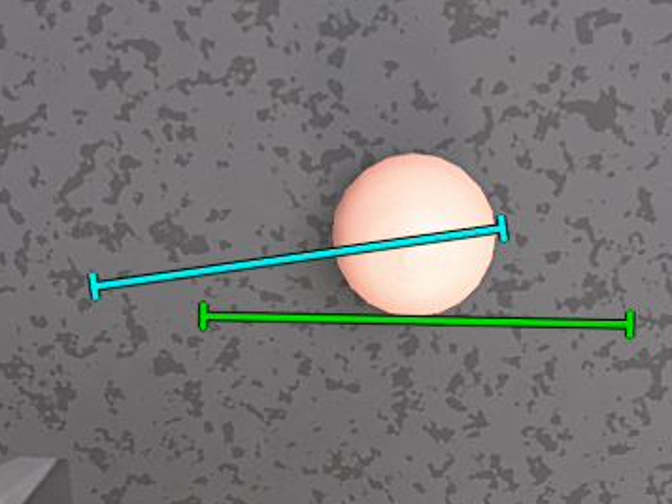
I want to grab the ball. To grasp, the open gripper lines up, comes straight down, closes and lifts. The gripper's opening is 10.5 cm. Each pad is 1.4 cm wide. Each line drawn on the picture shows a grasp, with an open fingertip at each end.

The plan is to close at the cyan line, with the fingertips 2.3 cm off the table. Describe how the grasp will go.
It's held firmly, and lifts cleanly.
